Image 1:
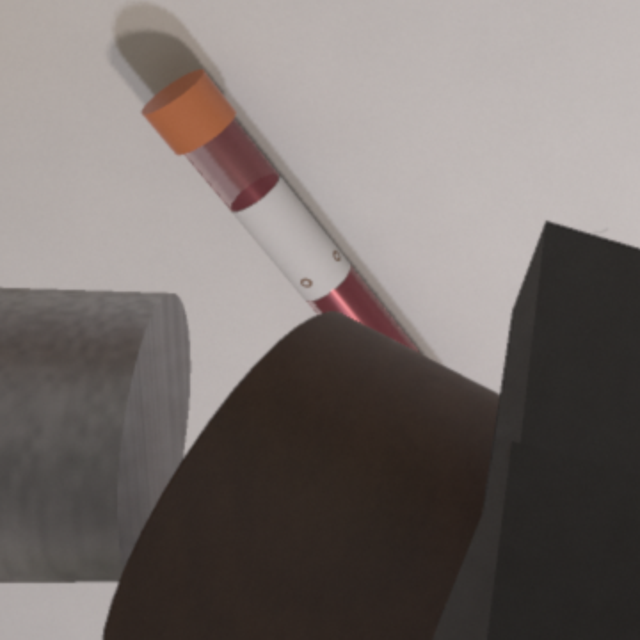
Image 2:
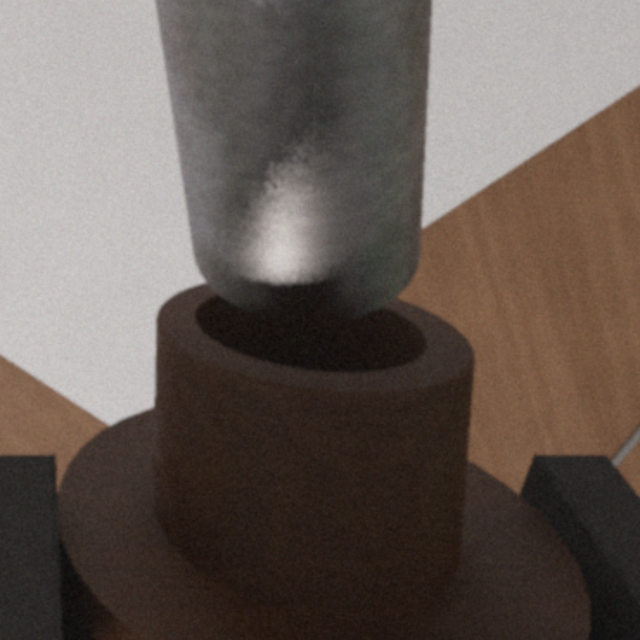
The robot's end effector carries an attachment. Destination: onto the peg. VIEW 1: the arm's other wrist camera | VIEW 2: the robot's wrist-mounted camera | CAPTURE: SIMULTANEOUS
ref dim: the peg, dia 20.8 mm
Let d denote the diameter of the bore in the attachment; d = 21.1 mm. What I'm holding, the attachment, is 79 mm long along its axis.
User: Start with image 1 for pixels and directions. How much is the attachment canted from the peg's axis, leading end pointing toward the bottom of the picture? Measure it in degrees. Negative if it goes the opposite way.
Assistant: -25
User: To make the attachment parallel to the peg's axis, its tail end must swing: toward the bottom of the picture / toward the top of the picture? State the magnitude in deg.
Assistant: 25° up
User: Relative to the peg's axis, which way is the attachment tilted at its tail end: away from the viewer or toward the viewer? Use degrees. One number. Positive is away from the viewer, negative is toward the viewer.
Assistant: -10
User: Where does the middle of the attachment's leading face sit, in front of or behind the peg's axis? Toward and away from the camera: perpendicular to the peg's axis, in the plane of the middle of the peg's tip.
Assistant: In front
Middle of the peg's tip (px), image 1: [158, 432]
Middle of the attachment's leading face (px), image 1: [237, 487]
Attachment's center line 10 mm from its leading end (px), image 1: [355, 552]
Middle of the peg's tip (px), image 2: [301, 241]
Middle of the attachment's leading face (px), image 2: [306, 324]
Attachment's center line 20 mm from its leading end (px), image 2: [297, 516]
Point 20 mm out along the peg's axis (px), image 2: [309, 378]
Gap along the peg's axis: 6.5 mm
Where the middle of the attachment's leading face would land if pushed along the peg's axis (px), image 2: [303, 274]
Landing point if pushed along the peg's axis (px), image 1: [143, 487]
